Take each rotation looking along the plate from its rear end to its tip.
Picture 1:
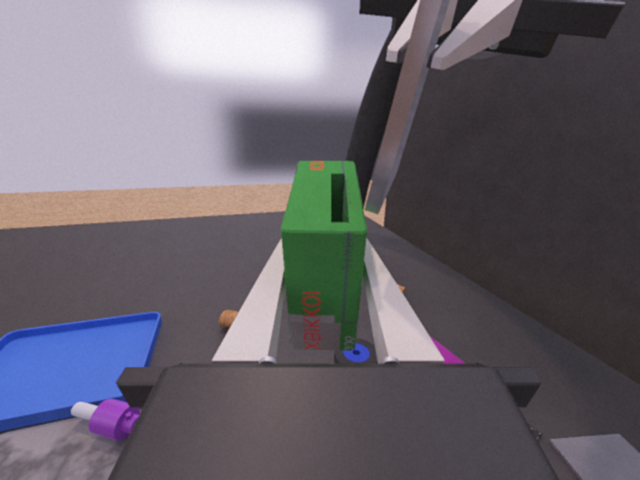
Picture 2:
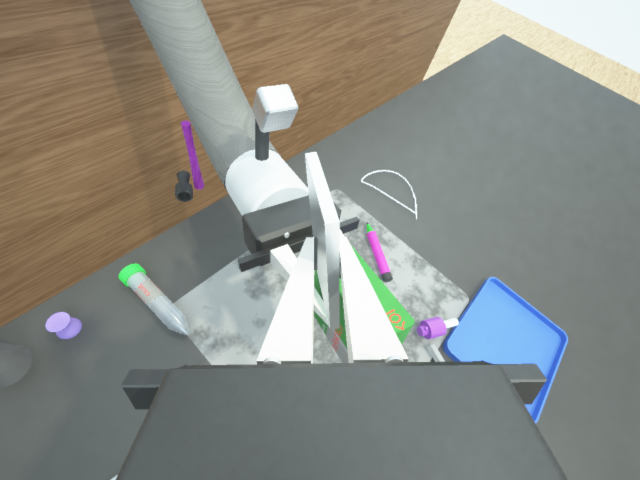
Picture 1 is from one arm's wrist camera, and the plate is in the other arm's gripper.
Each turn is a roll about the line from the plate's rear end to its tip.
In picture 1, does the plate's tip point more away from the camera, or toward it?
Away
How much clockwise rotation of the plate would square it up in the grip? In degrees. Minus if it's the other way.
10
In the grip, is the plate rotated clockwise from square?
No
